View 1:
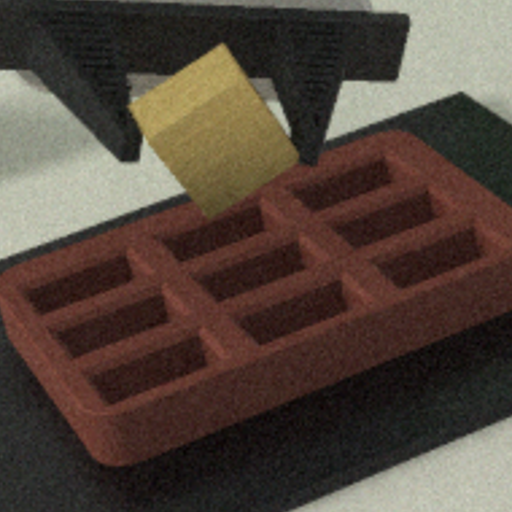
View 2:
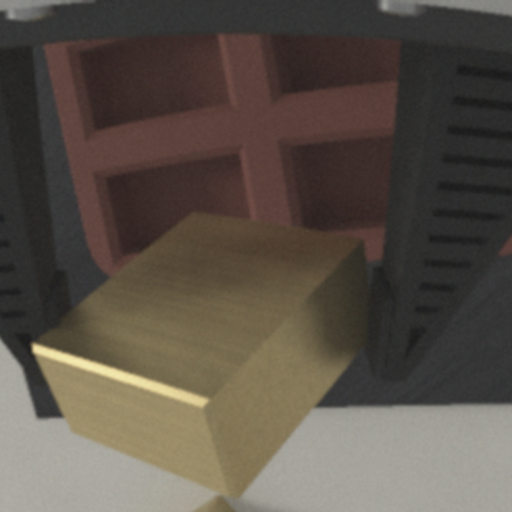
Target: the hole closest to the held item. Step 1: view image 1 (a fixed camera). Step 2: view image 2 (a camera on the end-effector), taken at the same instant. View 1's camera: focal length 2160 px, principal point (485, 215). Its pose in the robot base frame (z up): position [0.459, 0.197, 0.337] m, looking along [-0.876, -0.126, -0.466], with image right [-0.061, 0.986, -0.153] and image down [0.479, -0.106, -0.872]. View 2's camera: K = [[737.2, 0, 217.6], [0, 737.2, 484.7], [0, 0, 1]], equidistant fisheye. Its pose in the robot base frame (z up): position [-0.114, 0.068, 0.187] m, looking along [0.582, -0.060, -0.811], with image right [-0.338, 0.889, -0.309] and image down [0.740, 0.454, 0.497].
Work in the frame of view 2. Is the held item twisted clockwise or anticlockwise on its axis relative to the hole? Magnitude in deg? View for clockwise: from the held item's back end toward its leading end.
7.0° clockwise
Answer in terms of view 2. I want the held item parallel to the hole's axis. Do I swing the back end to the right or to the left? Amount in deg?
18.6° right
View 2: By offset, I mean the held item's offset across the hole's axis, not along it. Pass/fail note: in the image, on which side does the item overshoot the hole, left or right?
Left
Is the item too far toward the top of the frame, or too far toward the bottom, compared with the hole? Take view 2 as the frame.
Too far toward the bottom
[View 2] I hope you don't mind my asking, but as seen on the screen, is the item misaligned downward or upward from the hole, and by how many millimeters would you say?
Downward, 7.8 mm
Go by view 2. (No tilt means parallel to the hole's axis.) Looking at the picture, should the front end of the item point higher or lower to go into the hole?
lower
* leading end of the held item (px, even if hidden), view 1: (245, 172)
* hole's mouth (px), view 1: (300, 307)
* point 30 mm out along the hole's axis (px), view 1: (280, 219)
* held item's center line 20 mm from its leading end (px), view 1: (215, 131)
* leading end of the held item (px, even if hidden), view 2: (283, 267)
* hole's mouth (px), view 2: (372, 184)
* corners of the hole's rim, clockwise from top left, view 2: (287, 146), (446, 131), (456, 224), (301, 235)
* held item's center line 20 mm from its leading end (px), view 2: (210, 338)
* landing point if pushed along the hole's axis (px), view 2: (336, 214)
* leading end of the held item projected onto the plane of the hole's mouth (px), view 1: (281, 326)
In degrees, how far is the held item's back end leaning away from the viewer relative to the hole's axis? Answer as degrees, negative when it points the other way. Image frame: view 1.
-22.8
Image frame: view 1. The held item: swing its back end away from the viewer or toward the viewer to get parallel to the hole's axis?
away
